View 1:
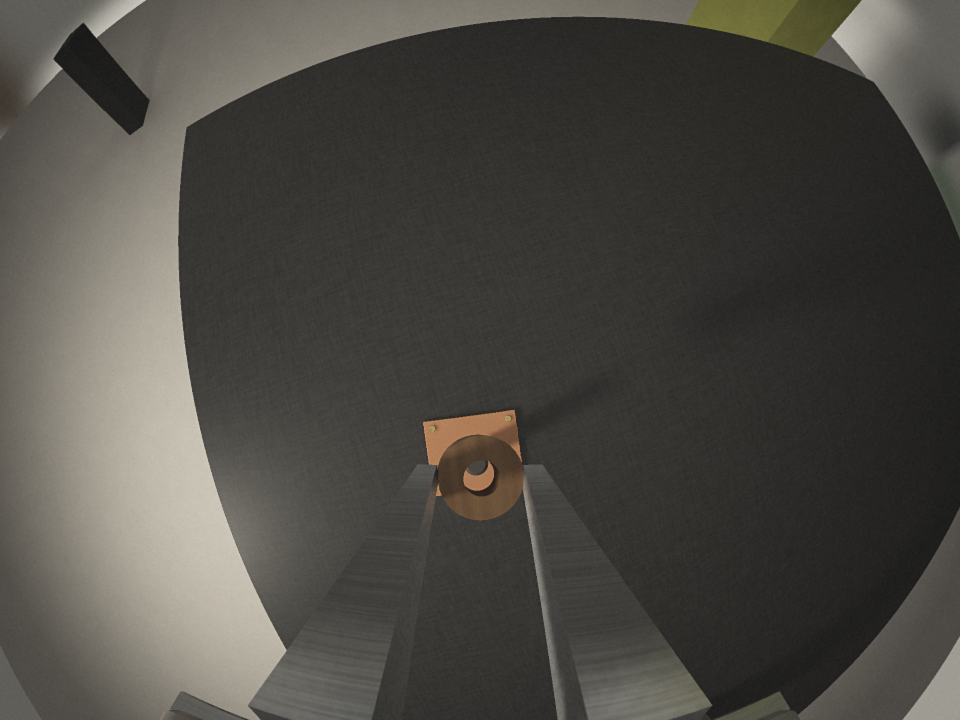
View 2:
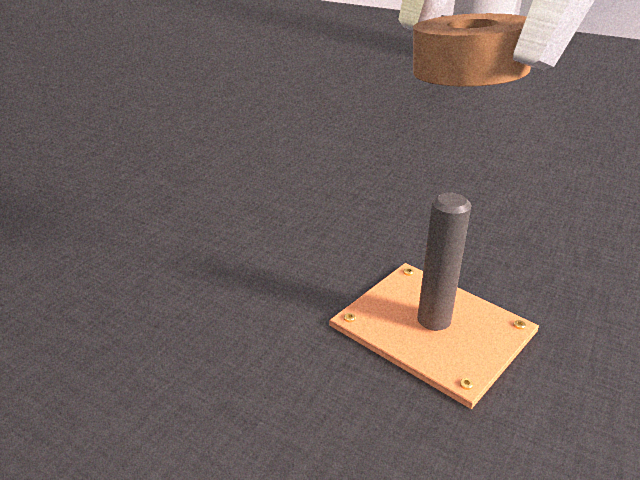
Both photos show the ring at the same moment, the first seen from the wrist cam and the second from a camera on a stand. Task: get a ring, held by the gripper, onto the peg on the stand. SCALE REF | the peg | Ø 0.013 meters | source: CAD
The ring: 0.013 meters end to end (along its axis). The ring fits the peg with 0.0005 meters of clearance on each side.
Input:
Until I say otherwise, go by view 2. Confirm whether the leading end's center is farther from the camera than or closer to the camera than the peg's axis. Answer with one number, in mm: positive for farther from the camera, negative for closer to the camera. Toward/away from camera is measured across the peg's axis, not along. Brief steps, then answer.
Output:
Leading end at x=470, y=71, peg at x=452, y=199
Gap along the axis ≈ 43.6 mm
Pushed straight on, it lands at x=450, y=201
Its miss has a component of 2.1 px closer to the camera
Scale that way ≈ 1.43 px/mm
Offset = 2.1 / 1.43 = 1.5 mm
Final answer: -1.5

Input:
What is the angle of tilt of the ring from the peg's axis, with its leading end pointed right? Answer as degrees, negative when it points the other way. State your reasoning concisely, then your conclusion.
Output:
Leading end at x=470, y=71
10 mm back along its center line: x=471, y=35
If it were straight, that would be at x=475, y=36
The difference has a component of 3.7 px left
At about 3.61 px/mm, that's 3.7 / 3.61 = 1.0 mm
Its rear end leans asin(1.0 / 10) = 6° that way, so its leading end points right
Final answer: +6

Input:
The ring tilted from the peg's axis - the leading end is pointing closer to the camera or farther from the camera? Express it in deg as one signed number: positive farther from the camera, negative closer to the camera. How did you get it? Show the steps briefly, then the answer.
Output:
If it were straight, the ring would be seen about 74° from end-on
It's seen about 76° from end-on
Its rear end leans 76 - 74 = 2° farther from the camera, so its leading end points closer to the camera
Final answer: -2
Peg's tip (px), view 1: x=476, y=464
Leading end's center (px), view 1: x=477, y=474
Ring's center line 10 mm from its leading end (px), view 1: x=480, y=477
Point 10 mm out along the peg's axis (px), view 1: x=476, y=466
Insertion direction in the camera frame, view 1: [-0.03, 0.14, 0.99]
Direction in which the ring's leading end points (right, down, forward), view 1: [-0.14, 0.17, 0.98]
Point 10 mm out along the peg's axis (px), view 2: x=456, y=172
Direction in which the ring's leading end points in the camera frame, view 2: [0.08, 0.87, 0.49]
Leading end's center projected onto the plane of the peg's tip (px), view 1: x=475, y=461

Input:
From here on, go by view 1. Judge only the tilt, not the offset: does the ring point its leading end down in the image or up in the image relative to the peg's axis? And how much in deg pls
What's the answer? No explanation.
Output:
1 deg down

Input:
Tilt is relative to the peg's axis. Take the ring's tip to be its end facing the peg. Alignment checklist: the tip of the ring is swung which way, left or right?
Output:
left
